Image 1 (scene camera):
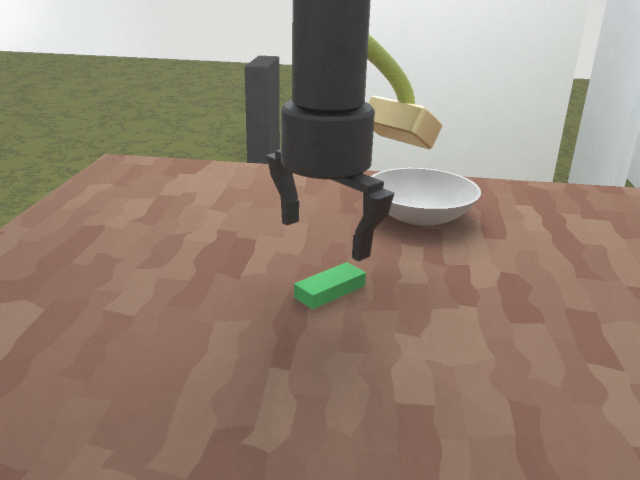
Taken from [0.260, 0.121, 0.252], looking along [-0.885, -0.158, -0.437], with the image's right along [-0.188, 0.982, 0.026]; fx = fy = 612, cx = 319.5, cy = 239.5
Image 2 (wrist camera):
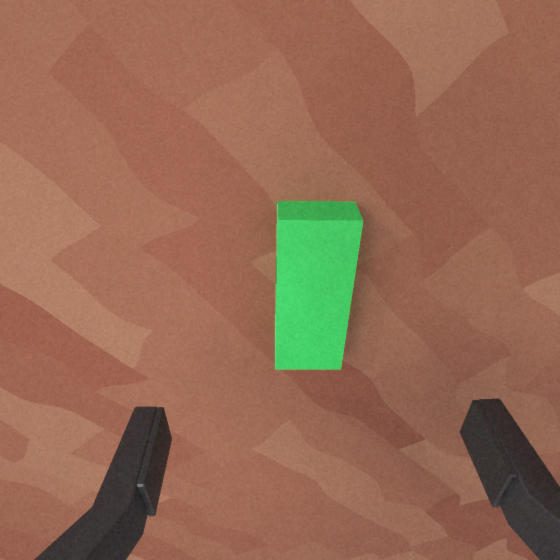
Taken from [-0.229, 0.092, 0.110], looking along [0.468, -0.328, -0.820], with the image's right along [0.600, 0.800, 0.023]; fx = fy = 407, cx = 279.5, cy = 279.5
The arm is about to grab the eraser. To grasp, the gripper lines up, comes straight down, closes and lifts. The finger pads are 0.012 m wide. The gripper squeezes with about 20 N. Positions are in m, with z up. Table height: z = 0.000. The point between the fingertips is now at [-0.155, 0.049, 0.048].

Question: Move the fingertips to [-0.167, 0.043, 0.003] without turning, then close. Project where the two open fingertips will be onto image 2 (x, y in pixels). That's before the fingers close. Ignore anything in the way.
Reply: [155, 292] and [377, 288]

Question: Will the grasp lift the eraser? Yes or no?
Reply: Yes
